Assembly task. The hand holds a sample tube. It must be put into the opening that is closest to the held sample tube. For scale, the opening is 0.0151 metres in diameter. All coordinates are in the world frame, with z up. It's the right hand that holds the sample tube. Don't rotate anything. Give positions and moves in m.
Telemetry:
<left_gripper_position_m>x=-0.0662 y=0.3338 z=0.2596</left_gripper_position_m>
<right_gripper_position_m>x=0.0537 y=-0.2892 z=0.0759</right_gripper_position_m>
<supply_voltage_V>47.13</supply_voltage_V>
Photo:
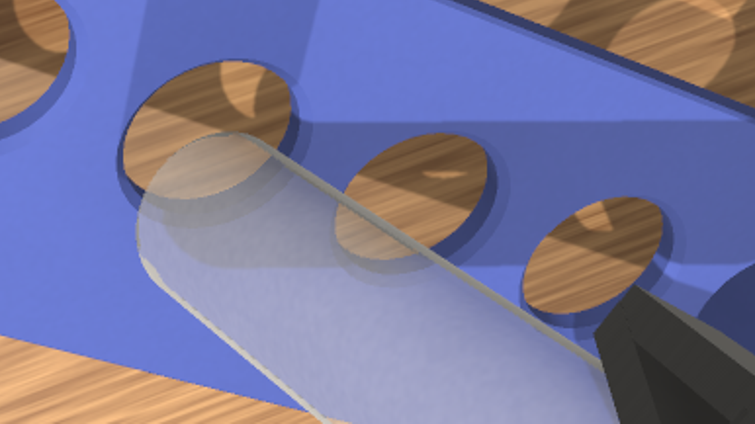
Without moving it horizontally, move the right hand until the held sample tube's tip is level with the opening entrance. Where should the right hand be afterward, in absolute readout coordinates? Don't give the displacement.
x=0.0537 y=-0.2892 z=0.0728

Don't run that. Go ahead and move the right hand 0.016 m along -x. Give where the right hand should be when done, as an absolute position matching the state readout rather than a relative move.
x=0.0377 y=-0.2892 z=0.0759
